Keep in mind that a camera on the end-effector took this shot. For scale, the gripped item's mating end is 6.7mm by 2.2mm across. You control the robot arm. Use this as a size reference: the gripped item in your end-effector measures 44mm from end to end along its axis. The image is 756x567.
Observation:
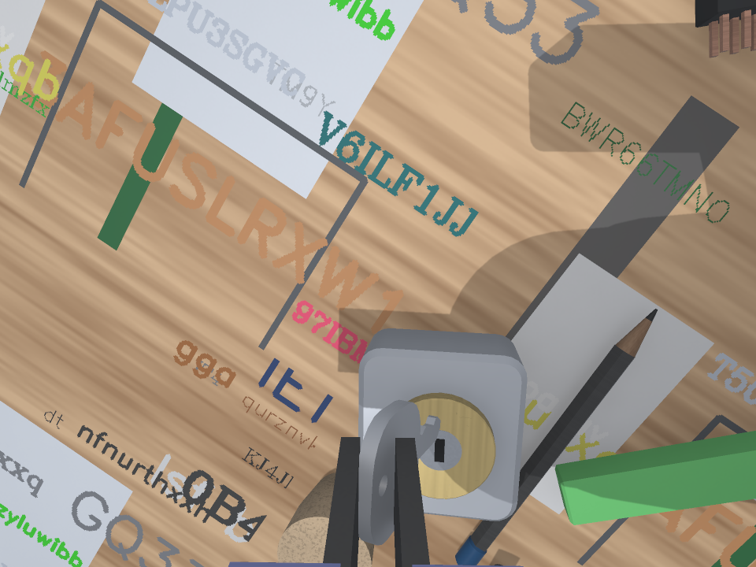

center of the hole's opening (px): (439, 450)
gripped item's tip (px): (436, 423)
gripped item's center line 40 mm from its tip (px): (372, 486)
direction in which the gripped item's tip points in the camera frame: [0.42, -0.03, 0.91]
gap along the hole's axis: 7.6 mm
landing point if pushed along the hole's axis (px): (436, 410)
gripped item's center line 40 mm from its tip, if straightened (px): (431, 525)
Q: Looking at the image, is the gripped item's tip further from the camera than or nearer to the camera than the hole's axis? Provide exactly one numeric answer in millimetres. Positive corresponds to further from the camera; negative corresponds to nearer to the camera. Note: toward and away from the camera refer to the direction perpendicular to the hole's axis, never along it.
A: -12.3
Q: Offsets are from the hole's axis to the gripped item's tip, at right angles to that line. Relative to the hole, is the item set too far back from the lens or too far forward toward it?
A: Too far forward toward the lens, 12.3 mm.
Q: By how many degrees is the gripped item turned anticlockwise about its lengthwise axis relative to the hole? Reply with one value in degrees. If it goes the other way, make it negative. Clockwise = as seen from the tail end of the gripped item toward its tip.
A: 0
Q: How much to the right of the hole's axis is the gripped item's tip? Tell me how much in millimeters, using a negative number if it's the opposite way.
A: -1.1
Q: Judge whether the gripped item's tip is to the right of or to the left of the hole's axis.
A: left
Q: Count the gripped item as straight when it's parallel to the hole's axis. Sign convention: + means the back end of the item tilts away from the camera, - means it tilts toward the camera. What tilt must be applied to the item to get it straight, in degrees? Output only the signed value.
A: +8
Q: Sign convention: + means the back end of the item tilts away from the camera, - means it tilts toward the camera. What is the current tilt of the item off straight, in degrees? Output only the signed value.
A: -8
